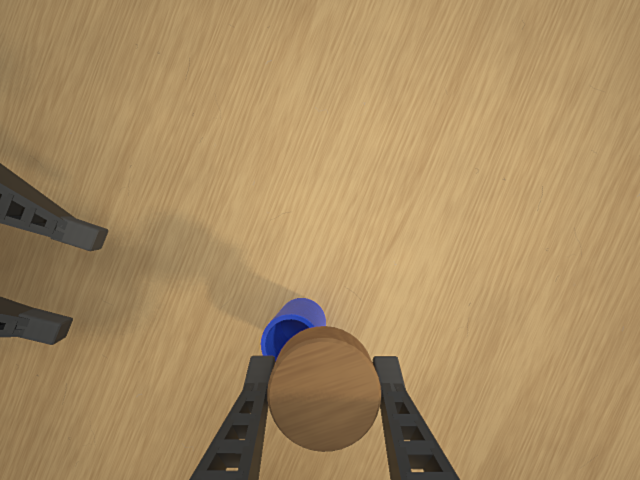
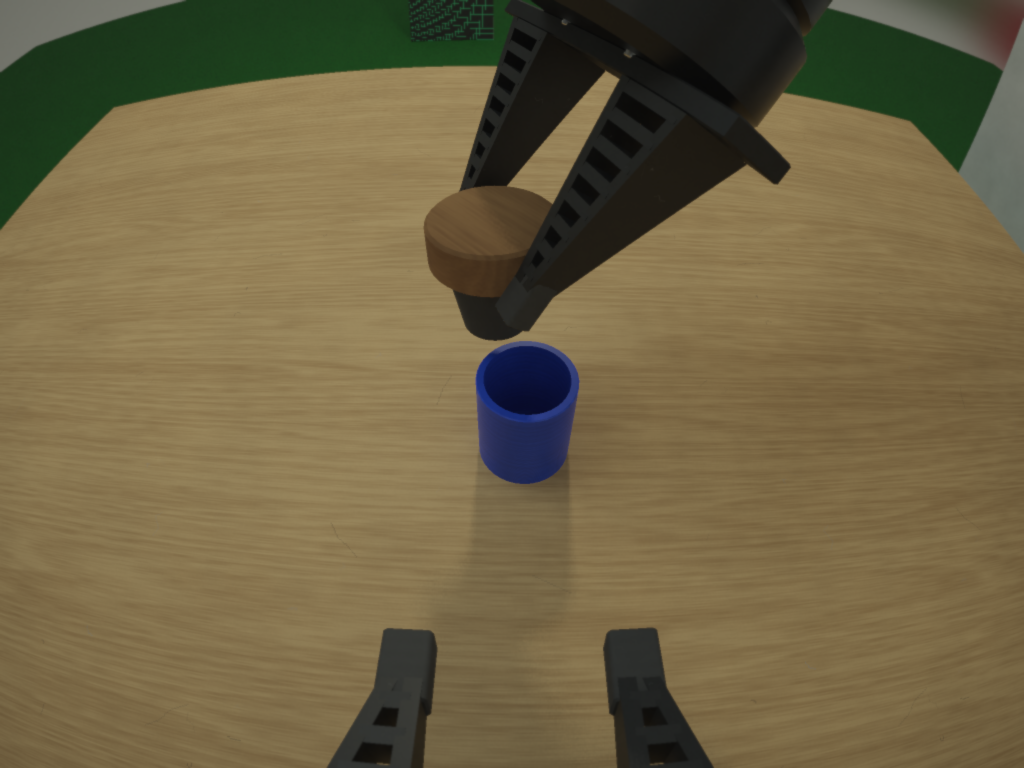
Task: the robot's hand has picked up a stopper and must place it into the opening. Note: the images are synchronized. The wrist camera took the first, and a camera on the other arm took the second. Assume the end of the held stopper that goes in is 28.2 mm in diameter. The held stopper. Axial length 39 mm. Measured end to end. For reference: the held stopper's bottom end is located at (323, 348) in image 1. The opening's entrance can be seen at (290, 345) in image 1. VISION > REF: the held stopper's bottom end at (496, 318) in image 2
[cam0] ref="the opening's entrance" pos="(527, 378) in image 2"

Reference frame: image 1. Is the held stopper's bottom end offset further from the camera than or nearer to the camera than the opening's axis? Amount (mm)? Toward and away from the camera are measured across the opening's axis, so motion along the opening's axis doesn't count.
9.3 mm nearer

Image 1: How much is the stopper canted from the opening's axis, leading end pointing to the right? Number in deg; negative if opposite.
-3.6

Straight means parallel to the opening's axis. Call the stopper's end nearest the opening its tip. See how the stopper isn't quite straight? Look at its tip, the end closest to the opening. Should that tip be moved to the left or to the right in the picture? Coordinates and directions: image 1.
Right

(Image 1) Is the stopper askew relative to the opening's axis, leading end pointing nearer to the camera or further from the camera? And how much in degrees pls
1.2° further

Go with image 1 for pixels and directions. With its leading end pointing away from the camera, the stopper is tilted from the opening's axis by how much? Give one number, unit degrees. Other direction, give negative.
1.2
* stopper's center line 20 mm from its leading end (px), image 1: (323, 368)
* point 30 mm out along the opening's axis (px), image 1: (277, 374)
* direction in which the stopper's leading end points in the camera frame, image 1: [0.01, 0.00, 1.00]
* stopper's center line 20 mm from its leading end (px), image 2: (494, 269)
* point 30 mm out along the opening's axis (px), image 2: (531, 313)
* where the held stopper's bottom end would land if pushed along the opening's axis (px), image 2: (496, 341)
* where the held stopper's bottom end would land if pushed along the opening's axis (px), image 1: (325, 339)

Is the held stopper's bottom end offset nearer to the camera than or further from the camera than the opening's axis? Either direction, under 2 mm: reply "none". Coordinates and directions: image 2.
further

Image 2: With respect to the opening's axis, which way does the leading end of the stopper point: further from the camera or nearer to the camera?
nearer

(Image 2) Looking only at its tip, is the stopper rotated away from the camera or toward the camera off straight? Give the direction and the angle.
Toward the camera, 3.5°
